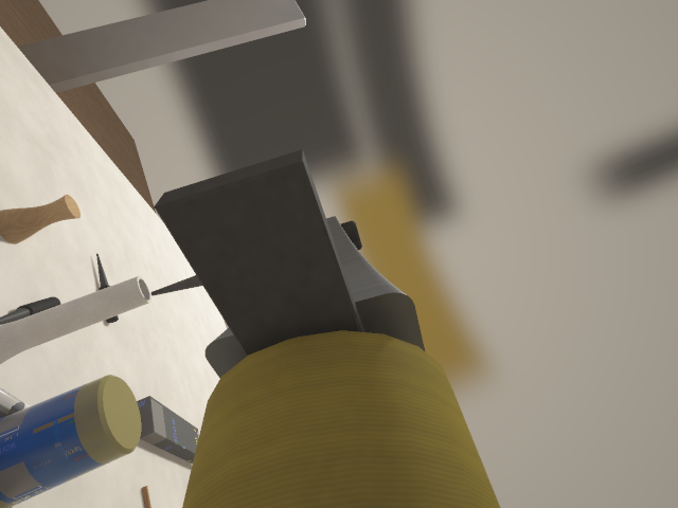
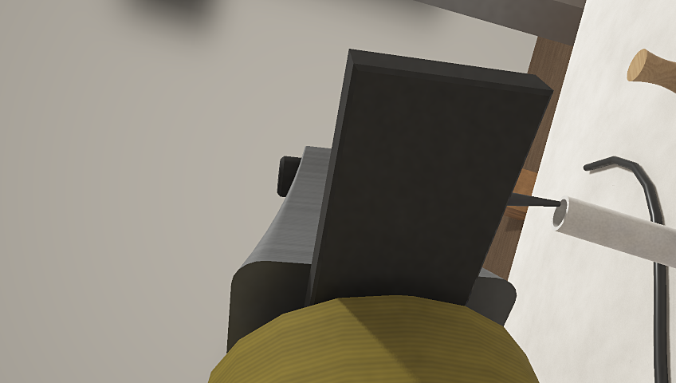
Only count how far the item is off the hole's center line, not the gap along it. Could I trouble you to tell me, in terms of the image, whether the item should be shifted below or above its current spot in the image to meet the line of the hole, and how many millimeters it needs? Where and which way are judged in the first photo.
Above, 2.9 mm
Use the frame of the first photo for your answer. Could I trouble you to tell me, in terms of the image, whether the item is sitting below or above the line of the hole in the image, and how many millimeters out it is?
Below, 2.9 mm
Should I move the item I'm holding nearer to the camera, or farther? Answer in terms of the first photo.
I should move it nearer.
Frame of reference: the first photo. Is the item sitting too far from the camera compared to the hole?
Yes
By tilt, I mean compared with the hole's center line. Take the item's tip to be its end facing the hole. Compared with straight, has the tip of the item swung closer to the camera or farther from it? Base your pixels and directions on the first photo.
farther
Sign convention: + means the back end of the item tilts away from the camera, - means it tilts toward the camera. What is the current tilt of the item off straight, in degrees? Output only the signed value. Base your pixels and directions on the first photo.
-16
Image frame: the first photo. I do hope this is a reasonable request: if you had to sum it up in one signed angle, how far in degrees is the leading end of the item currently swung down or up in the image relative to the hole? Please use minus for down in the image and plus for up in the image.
+4°
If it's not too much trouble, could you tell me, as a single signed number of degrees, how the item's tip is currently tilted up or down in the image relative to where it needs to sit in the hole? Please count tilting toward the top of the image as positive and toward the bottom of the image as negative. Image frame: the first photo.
+4°
